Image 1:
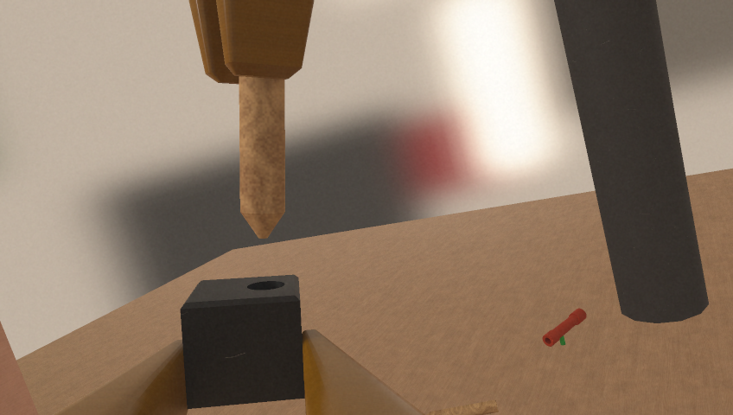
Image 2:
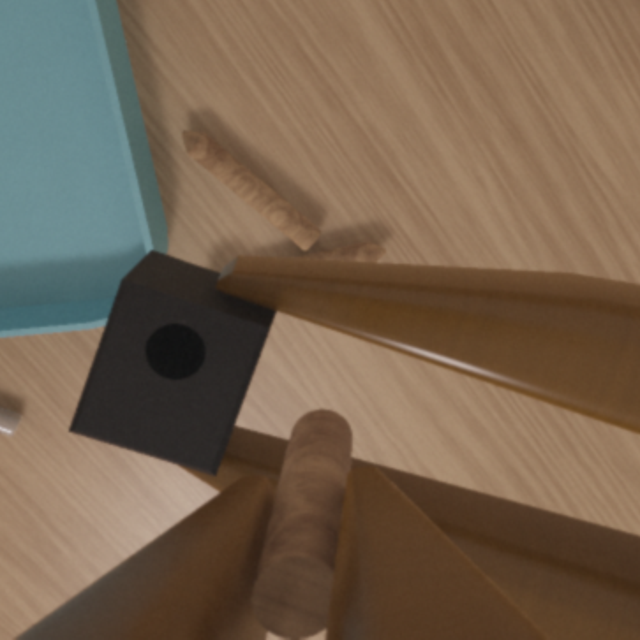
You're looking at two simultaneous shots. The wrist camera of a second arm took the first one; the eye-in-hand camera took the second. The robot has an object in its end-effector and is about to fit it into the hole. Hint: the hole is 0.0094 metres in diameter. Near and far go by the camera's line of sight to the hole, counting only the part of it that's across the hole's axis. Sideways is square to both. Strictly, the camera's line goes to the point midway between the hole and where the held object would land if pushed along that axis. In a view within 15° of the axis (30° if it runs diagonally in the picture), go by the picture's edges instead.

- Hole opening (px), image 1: [266, 285]
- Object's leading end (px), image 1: [263, 237]
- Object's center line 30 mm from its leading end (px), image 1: [262, 90]
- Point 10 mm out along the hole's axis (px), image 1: [263, 246]
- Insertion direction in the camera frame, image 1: [0.03, 0.99, 0.10]
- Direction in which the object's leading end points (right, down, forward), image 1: [-0.01, 1.00, 0.09]
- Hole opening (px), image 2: [175, 351]
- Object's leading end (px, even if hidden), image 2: [323, 427]
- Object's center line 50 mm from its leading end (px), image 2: [301, 568]
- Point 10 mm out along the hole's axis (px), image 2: [163, 370]
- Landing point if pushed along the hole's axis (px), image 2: [328, 393]
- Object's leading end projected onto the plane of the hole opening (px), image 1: [267, 313]
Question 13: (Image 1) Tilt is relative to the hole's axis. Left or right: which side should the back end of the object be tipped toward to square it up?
Left
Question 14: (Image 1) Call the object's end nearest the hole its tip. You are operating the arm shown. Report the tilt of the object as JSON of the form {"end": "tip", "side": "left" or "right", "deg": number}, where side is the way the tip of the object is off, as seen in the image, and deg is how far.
{"end": "tip", "side": "left", "deg": 3}
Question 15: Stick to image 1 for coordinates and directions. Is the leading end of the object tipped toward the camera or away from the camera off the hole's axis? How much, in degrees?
0°
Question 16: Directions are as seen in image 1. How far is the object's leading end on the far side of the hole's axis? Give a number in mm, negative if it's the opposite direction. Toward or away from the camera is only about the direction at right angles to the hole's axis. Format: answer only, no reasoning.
-25.4
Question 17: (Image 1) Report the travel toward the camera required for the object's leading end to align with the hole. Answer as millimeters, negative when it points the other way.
-25.4
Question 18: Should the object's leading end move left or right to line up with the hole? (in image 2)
Left
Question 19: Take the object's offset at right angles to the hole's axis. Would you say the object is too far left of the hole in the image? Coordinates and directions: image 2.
No
